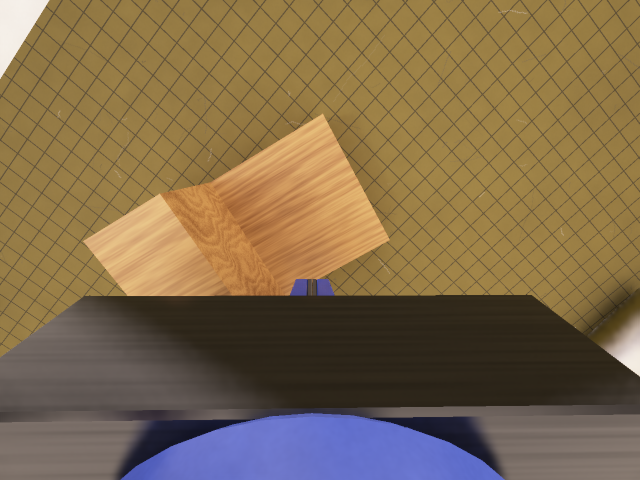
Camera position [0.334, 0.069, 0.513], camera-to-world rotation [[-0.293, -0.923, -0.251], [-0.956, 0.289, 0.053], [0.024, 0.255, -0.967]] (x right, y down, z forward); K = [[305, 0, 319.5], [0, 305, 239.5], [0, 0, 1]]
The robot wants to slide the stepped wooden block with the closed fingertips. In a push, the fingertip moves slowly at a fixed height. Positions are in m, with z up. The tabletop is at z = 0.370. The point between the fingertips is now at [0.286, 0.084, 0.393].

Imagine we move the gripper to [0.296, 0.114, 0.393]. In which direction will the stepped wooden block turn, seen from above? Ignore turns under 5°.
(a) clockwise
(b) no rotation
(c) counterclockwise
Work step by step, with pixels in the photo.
The push goes from [312, 283] to [237, 281].
In the photo, it goes mostly left.
The center of mass is at [250, 244].
The push's line passes below the center of mass.
Pushing left, below the center of mass, turns it clockwise.
Answer: a

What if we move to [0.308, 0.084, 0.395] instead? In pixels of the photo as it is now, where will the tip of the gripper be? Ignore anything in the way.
[295, 234]

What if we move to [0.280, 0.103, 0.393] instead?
[274, 307]

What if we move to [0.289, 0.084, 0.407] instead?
[310, 288]
